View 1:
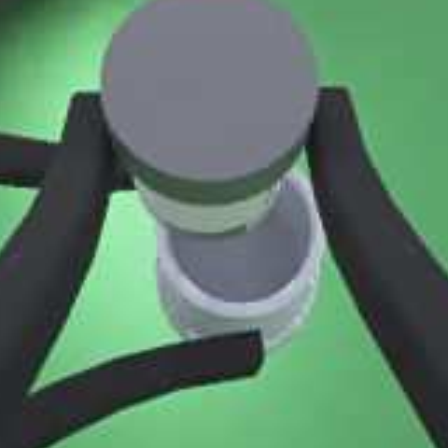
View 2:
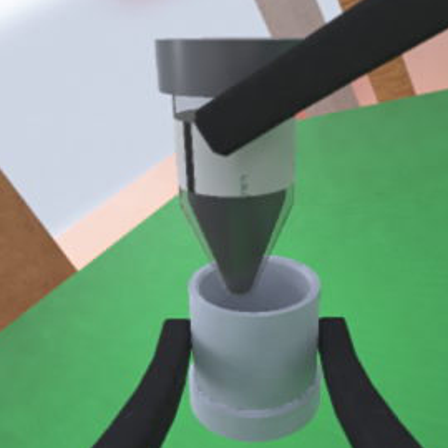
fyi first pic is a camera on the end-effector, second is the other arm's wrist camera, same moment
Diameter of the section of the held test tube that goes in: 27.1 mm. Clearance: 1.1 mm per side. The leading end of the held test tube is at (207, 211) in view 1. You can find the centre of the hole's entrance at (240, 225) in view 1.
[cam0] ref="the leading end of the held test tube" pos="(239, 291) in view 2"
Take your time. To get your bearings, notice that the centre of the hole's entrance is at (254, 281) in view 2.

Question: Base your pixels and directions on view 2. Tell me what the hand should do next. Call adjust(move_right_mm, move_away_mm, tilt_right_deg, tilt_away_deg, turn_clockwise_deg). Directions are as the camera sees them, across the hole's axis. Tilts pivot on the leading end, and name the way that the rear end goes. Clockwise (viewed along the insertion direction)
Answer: adjust(3.9, 6.1, 0, -1, 0)
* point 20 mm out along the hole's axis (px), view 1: (243, 191)
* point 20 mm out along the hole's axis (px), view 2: (254, 210)
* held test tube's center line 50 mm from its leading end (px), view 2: (234, 87)
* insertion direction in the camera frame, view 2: [0.00, 0.93, 0.38]
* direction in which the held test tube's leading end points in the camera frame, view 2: [0.01, 0.93, 0.37]
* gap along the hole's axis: 0.4 mm
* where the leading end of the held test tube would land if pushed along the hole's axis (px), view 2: (239, 293)
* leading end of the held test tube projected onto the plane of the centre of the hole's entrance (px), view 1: (207, 212)
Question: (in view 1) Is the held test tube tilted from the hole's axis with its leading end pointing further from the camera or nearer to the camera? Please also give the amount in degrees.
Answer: nearer, 1°
